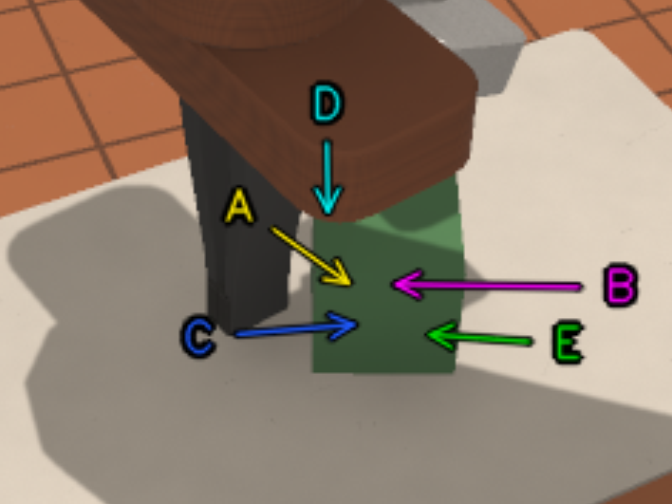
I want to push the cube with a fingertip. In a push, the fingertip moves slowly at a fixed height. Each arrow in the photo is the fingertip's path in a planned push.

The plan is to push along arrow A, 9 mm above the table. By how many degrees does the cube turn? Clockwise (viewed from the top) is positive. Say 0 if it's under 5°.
0
